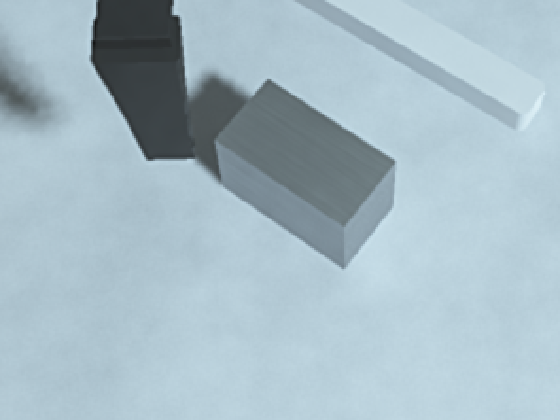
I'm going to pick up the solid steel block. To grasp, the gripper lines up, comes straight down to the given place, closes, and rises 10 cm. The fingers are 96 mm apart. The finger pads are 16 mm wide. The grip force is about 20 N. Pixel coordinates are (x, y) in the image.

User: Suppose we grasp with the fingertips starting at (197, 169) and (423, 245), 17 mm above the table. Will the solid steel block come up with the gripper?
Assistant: Yes
